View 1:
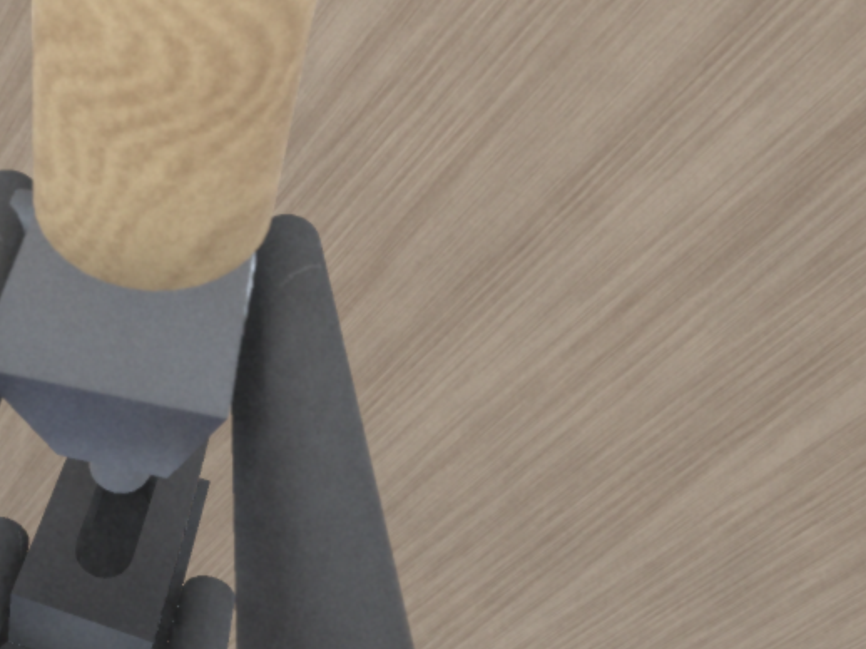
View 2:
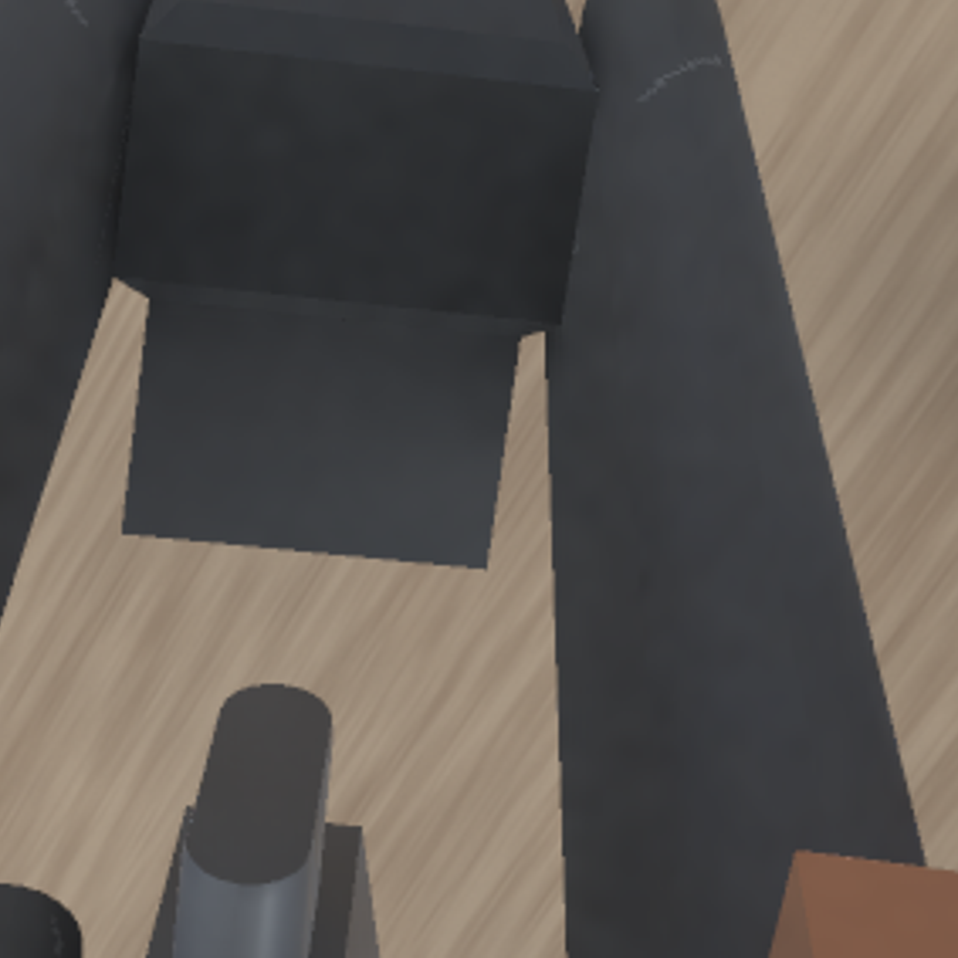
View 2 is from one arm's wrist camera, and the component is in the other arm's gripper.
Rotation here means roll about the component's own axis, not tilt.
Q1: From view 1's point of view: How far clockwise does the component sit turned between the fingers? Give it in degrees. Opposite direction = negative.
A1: 5
